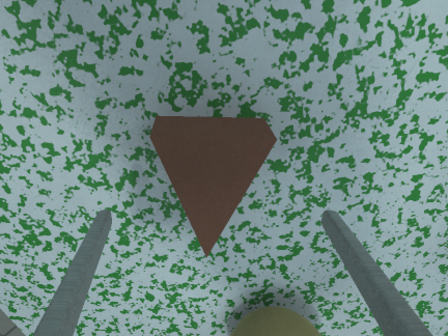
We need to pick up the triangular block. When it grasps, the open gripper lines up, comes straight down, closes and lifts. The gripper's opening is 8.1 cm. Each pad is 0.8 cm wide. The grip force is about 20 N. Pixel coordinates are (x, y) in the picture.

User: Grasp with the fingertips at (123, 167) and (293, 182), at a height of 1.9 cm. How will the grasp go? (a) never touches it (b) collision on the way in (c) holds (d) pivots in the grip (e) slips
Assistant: c
